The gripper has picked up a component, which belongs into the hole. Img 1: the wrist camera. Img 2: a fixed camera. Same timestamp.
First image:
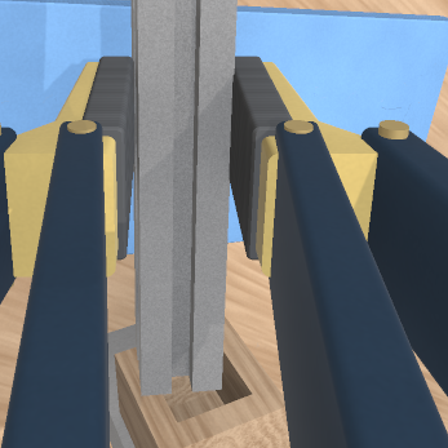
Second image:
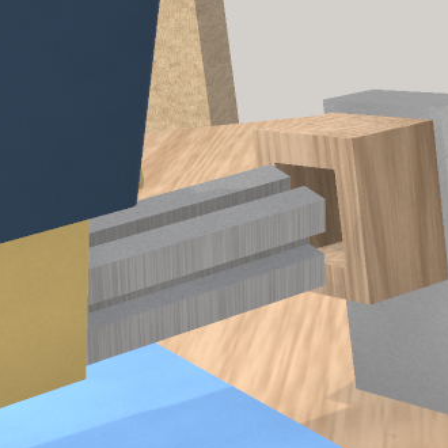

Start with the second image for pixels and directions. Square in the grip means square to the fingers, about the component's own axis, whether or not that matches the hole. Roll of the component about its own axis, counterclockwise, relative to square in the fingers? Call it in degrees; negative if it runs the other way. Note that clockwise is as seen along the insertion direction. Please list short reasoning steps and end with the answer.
Across its tip, its midline runs from (297, 266) to (297, 181)
Square in the fingers, that would run from (294, 264) to (300, 183)
So it's rolled about 6° counterclockwise
So: 6
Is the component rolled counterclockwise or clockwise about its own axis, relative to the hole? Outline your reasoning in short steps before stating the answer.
Across its tip, its midline runs from (297, 266) to (297, 181)
Matched to the hole, that would run from (304, 270) to (289, 178)
So it's rolled about 16° clockwise
So: clockwise
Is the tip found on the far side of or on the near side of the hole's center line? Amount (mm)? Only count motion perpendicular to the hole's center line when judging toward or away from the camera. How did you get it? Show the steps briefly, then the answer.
The second image: tip at (297, 224), hole at (309, 214)
The first image: tip at (176, 364), hole at (197, 378)
Let g be the gap along the axis, d the offset away from the second image's camera, and s the offset downward in the second image
s ≈ 1.3 mm
In the second image it looks 3.0 mm out along the axis: 0.82 g + 0.57 d = 3.0
In the first image it looks -5.4 mm across the axis (right is positive): 0.78 d - 0.62 s = -5.4
Solving: g = 7.8 mm, d = -5.9 mm
So: near side, 5.9 mm
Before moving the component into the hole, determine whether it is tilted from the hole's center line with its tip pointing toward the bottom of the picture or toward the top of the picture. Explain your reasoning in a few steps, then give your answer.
Tip at (297, 224)
30 mm back along its center line: (170, 263)
If it were straight, that would be at (174, 257)
The difference has a component of 4.4 px toward the bottom of the picture
At about 5.08 px/mm, that's 4.4 / 5.08 = 0.9 mm
Its tail end leans asin(0.9 / 30) = 2° that way, so its tip points toward the top of the picture
So: up
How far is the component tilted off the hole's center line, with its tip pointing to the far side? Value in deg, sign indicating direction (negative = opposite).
-4
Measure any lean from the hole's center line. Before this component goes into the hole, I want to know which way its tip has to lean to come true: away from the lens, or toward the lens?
Away from the lens
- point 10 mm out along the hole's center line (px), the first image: (196, 349)
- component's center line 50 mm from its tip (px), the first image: (178, 193)
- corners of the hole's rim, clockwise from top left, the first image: (146, 363), (215, 339), (252, 394), (177, 423)
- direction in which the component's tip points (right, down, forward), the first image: [0.00, 0.94, 0.33]
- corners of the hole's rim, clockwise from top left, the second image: (274, 162), (334, 169), (345, 268), (286, 257)
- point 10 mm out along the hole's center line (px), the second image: (271, 224)
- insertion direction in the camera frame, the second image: [0.72, -0.21, 0.66]
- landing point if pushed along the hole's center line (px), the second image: (326, 216)
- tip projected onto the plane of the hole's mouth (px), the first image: (177, 386)
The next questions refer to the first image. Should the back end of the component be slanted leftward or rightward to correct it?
It should be slanted leftward.
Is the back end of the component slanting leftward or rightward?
It slants rightward.
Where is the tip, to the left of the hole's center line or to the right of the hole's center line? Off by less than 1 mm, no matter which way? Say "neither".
left
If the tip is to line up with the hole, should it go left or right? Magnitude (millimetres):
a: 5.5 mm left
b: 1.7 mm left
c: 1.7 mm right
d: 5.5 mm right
d
